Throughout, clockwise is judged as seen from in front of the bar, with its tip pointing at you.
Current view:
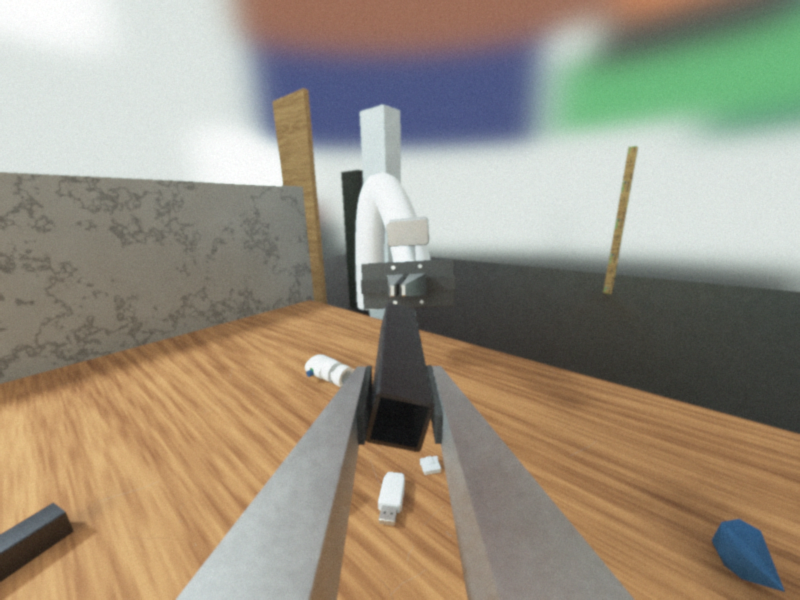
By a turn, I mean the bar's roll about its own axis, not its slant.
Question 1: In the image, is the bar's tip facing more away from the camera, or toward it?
away

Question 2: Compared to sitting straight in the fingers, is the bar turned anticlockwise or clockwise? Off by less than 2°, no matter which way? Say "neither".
anticlockwise

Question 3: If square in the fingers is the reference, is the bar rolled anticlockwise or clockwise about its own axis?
anticlockwise
